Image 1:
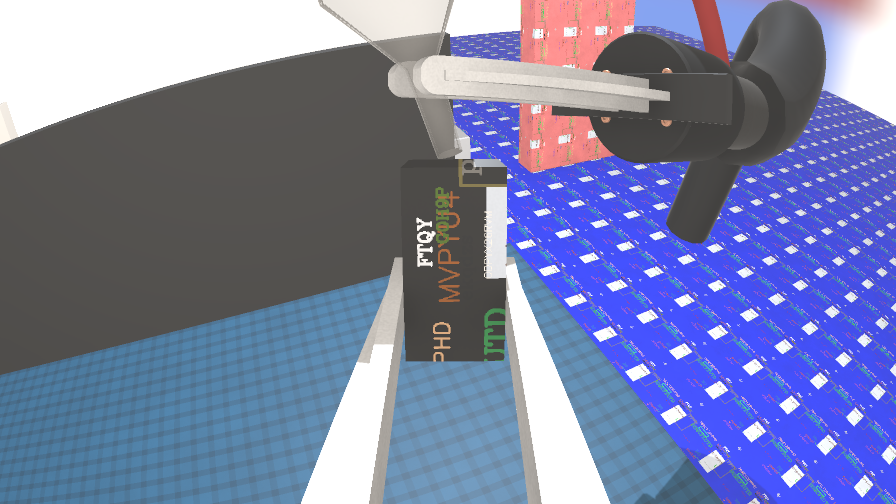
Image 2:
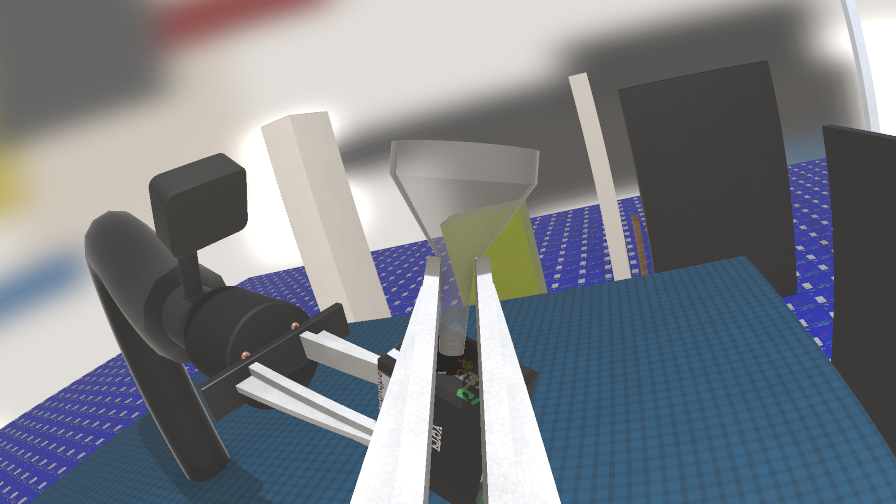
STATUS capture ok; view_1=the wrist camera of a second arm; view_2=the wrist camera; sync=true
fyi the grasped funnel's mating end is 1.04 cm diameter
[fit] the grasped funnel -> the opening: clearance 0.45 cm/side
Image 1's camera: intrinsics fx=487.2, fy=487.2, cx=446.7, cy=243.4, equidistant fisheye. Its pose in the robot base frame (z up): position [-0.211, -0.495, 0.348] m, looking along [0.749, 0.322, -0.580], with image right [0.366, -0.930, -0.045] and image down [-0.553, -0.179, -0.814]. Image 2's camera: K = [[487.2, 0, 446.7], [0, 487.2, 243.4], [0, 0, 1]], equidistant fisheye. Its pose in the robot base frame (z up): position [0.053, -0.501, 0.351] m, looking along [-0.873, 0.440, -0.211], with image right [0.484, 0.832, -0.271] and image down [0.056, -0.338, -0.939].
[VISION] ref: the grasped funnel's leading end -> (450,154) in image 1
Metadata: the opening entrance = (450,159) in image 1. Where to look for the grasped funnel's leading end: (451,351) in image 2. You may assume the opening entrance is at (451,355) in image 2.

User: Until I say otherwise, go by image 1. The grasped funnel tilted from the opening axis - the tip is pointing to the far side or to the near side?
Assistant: far side
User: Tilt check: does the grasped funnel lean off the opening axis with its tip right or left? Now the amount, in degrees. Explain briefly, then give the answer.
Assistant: Tip at (450,154)
50 mm back along its center line: (399,2)
If it were straight, that would be at (448,1)
The difference has a component of 47.3 px left
At about 3.24 px/mm, that's 47.3 / 3.24 = 14.6 mm
Its back end leans asin(14.6 / 50) = 17° that way, so its tip points right
=> 17° right
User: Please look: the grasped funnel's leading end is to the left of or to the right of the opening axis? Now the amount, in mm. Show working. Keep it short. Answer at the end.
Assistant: Tip at (450,154), opening at (450,159)
Gap along the axis ≈ 1.6 mm
Pushed straight in, it lands at (450,159)
Its miss has a component of 0.0 px right
Scale that way ≈ 3.19 px/mm
Offset = 0.0 / 3.19 = 0.0 mm
=> 0.0 mm
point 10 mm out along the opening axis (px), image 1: (449,127)
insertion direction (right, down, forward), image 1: [0.01, 0.99, 0.17]
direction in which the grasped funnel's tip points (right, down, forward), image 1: [0.30, 0.88, 0.36]
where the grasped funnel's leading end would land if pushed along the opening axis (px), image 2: (451,355)
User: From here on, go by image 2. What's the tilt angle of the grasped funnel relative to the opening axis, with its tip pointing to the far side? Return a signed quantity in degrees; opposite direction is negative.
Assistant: -21
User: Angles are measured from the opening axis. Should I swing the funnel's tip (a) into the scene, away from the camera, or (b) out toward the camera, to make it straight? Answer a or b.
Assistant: a
